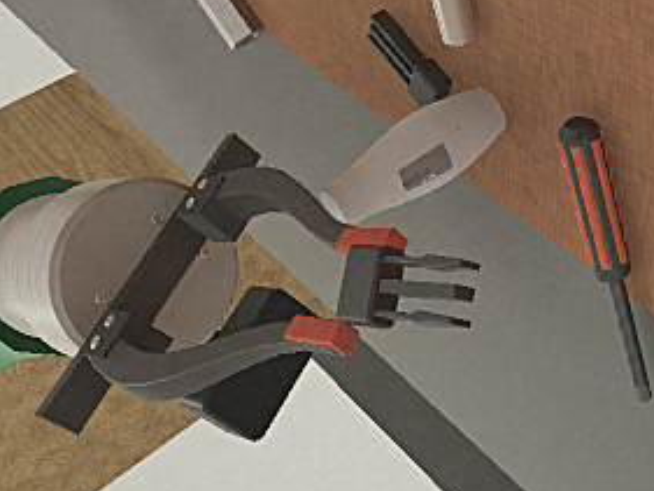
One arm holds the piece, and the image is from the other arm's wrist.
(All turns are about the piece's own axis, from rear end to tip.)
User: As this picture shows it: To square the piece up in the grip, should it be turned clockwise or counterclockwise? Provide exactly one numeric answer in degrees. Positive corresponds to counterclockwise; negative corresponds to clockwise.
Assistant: -22

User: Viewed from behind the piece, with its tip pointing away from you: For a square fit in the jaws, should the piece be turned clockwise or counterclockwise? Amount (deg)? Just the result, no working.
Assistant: 22° counterclockwise

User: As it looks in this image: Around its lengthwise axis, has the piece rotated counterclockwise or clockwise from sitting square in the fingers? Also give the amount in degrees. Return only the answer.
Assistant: 22° counterclockwise

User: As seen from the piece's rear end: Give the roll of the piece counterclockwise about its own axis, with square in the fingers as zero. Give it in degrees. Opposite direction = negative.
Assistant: -22
